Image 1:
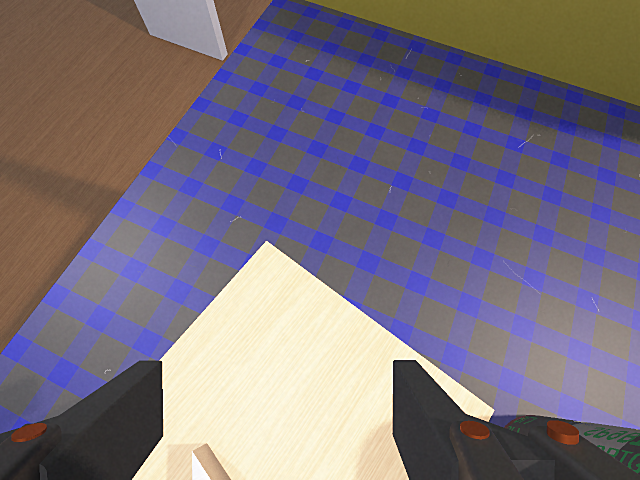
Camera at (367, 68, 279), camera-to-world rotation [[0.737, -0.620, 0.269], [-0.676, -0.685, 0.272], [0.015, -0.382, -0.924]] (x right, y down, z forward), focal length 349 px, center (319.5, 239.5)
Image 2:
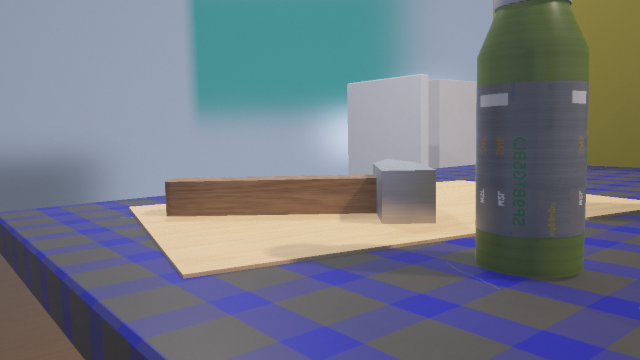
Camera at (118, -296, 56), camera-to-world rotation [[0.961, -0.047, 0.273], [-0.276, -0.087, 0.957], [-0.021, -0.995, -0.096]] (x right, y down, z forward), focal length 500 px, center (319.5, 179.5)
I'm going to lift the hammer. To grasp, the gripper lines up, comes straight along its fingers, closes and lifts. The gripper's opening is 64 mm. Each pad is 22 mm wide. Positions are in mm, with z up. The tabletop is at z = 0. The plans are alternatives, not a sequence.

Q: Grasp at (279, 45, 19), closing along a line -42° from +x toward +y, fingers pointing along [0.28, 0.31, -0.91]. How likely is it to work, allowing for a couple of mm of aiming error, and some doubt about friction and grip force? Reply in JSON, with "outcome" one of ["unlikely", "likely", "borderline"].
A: {"outcome": "borderline"}

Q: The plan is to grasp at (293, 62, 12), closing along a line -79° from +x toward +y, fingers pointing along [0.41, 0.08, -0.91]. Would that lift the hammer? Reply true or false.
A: false
